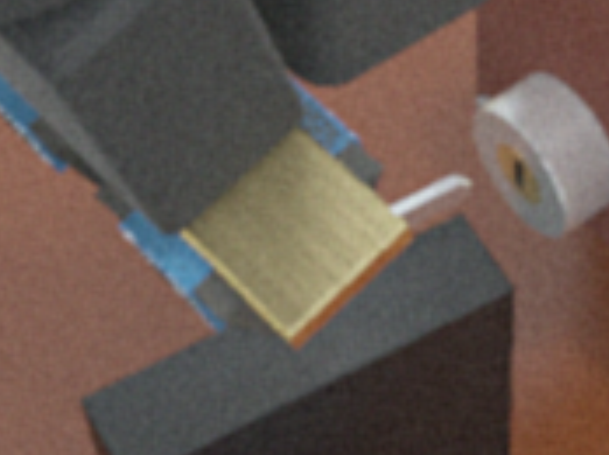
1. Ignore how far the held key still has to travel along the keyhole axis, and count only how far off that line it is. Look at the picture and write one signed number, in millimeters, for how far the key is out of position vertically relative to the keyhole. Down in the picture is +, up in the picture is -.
-3 mm

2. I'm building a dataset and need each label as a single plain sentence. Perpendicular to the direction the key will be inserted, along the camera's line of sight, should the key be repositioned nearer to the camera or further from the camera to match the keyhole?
It should be repositioned further from the camera.

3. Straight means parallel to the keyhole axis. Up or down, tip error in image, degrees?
Down 6°
